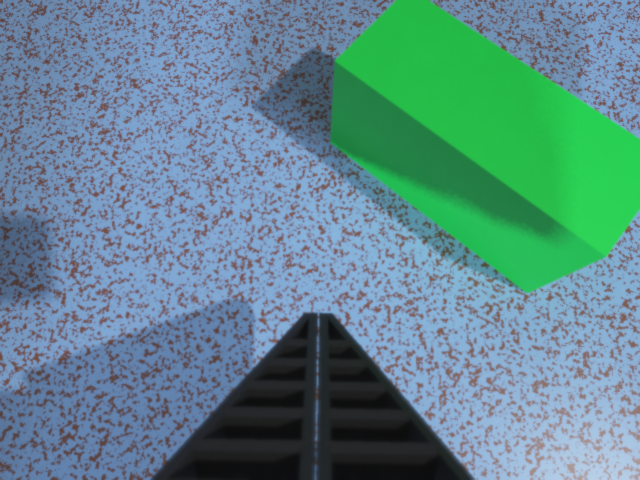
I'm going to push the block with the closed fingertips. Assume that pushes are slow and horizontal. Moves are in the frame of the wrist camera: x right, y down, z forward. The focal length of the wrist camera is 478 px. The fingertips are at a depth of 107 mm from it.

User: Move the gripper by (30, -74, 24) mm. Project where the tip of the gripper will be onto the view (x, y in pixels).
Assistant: (430, 35)

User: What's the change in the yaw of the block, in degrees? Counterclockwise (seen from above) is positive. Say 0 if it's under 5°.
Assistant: -35

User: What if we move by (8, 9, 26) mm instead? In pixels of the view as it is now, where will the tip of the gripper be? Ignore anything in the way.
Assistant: (348, 338)

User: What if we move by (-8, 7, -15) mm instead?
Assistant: (278, 370)

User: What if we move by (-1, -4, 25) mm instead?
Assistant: (316, 292)

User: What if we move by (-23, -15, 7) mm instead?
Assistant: (223, 254)
